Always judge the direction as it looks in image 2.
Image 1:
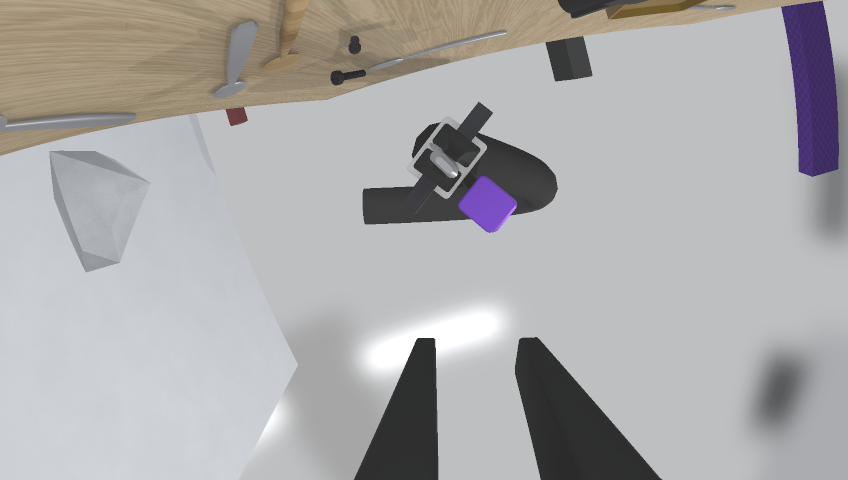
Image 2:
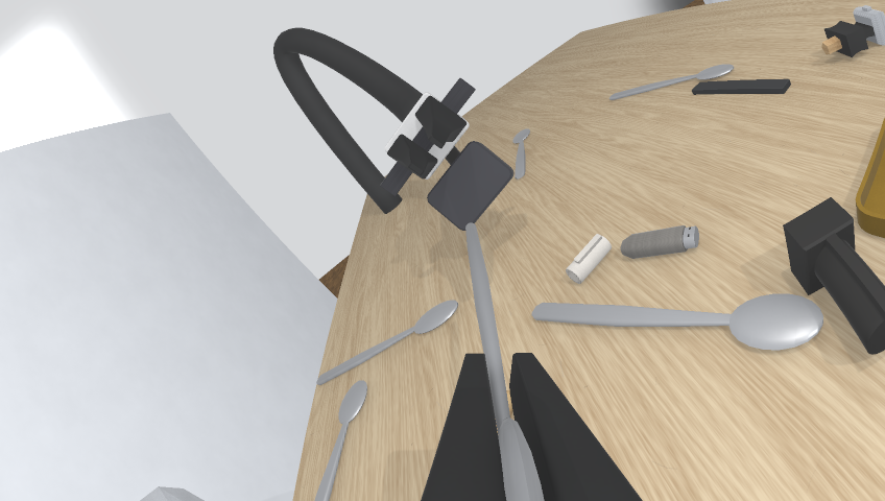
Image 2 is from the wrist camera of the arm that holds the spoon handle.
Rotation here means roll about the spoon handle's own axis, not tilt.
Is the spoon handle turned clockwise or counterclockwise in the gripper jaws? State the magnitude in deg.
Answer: 6.1° counterclockwise

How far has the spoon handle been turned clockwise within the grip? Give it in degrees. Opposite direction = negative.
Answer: -6.1
